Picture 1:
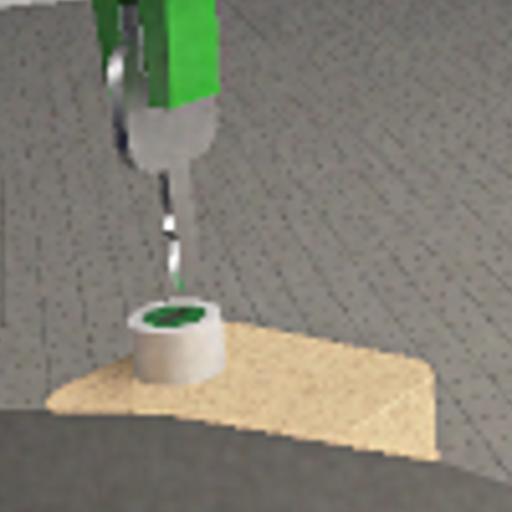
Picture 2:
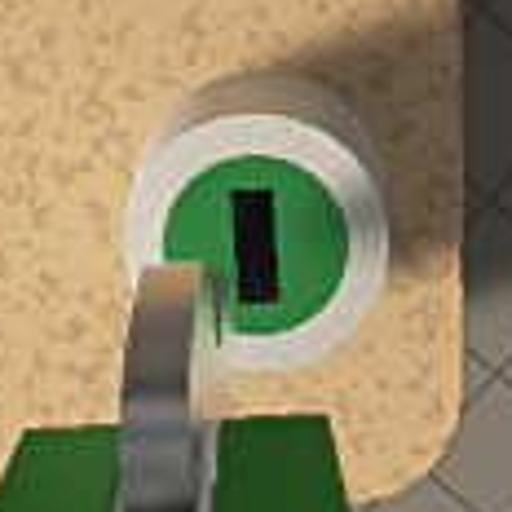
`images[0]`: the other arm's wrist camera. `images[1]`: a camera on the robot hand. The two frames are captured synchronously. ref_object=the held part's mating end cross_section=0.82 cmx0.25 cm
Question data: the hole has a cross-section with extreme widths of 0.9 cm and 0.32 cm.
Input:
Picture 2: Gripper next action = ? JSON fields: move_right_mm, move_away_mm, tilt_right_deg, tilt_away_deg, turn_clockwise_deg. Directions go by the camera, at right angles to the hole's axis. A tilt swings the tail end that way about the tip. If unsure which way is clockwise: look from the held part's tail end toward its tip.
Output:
{"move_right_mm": 2.8, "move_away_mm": -1.6, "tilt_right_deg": -1, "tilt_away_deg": 0, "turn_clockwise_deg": 0}
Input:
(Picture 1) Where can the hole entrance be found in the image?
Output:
(174, 315)
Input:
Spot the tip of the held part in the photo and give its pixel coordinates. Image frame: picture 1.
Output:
(185, 287)
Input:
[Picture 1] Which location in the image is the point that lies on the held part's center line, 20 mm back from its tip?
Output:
(175, 198)
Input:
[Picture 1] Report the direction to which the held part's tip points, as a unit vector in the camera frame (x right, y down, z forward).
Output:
[0.09, 0.94, 0.32]
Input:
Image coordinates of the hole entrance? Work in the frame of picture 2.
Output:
(255, 247)
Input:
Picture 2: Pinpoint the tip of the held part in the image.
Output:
(212, 292)
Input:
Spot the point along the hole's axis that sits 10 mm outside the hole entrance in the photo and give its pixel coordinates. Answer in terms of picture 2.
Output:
(251, 293)
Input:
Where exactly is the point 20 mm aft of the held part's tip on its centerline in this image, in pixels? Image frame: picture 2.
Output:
(201, 398)
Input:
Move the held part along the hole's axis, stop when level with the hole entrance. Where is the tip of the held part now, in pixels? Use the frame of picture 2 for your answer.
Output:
(216, 263)
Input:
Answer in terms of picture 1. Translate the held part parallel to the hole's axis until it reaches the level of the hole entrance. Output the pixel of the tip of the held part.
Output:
(188, 316)
